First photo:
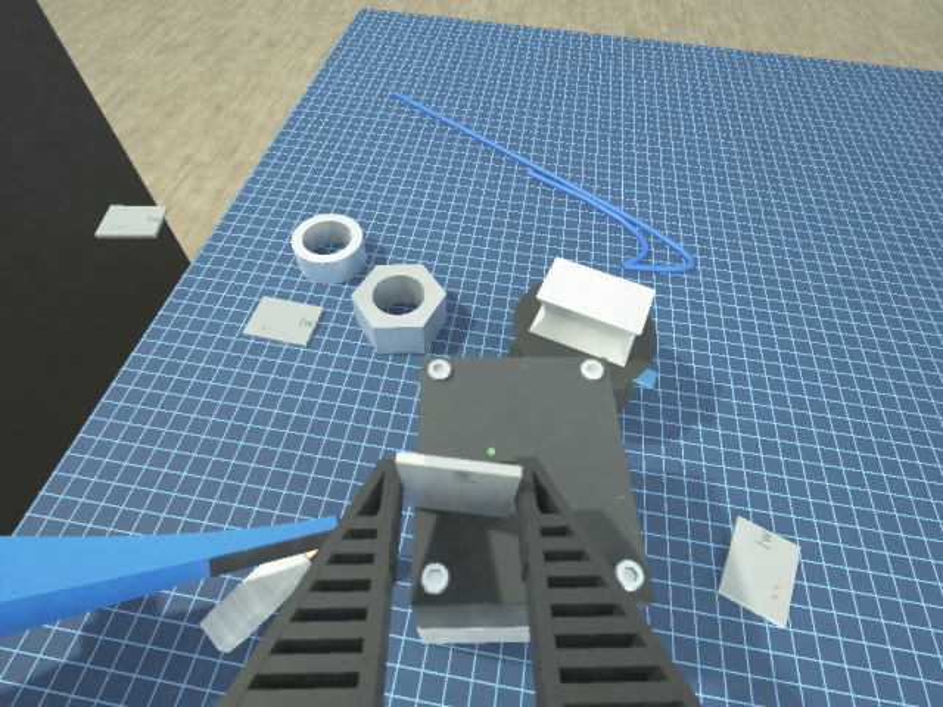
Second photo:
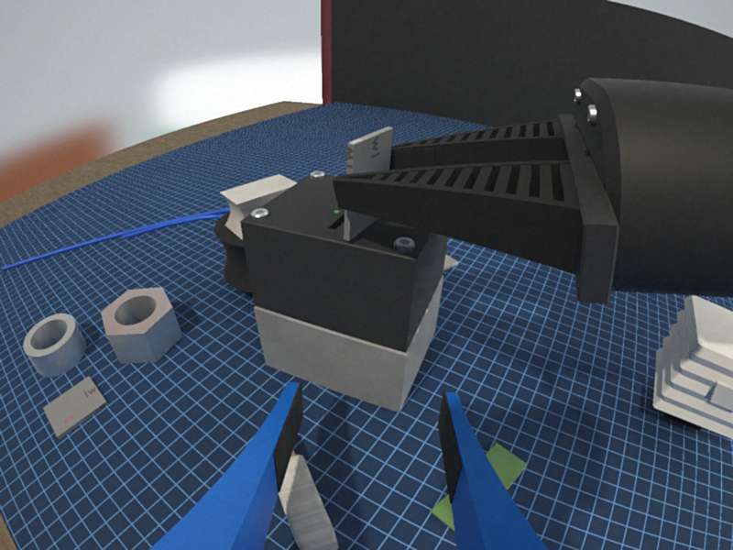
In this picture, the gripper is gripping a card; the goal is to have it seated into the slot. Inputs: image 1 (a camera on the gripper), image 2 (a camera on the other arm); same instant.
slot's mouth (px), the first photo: (492, 467)
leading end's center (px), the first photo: (458, 507)
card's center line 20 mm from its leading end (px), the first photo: (458, 483)
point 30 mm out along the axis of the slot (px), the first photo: (501, 412)
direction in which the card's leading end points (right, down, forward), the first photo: [-0.02, 0.52, 0.86]
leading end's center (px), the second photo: (365, 225)
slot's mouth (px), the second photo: (347, 214)
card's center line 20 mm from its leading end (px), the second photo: (369, 170)
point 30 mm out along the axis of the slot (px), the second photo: (346, 135)
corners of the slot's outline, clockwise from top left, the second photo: (327, 228), (357, 201), (364, 202), (335, 229)
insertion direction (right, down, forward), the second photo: [-0.01, 0.82, 0.57]
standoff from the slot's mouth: 1.8 mm
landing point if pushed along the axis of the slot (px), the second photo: (365, 230)
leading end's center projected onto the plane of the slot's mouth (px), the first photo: (458, 510)
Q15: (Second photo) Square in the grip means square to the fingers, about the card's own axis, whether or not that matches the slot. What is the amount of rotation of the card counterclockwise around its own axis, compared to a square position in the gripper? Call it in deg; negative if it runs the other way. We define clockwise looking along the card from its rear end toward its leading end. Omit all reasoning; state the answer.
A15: -8
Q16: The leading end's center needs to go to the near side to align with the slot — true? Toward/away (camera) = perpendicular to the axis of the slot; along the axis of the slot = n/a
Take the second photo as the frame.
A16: no
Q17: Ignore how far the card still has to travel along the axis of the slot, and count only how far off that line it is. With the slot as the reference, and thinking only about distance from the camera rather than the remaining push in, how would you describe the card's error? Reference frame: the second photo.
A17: Closer to the camera than the target
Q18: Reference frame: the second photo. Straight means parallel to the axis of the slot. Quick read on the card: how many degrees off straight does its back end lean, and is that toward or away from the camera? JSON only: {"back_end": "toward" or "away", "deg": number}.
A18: {"back_end": "toward", "deg": 2}
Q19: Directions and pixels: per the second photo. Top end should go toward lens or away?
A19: away
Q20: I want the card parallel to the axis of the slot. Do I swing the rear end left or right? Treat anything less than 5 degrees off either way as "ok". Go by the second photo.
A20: ok
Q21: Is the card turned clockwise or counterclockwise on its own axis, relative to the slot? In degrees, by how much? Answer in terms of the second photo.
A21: clockwise, 8 degrees
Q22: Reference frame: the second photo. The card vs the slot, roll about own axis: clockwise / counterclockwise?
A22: clockwise
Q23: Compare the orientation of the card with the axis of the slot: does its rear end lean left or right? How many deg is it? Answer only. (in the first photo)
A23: 0 degrees
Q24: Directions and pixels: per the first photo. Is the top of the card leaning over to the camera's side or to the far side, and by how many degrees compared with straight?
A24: To the camera's side, 3 degrees.
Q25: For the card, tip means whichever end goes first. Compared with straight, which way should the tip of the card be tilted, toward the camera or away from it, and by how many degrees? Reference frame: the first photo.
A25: Toward the camera, 3°
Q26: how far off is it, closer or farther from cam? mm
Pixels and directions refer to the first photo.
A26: closer, 12.1 mm
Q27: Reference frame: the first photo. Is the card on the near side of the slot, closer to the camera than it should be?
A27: Yes
